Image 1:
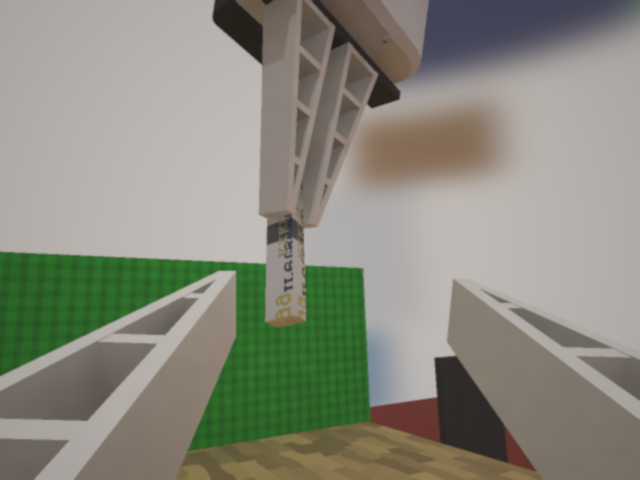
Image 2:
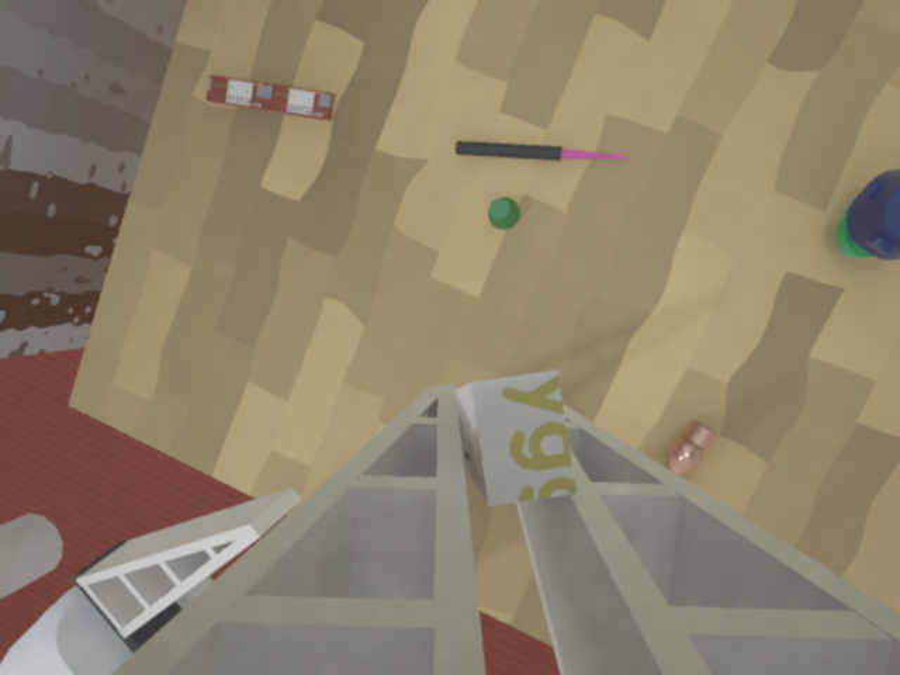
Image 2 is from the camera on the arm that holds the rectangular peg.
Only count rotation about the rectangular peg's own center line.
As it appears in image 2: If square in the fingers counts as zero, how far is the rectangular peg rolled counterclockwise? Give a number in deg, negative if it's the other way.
10
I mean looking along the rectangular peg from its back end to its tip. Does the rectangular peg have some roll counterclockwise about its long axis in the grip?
yes
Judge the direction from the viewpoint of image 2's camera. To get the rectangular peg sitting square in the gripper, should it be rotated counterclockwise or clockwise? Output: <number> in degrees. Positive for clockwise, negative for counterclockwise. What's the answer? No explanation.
10
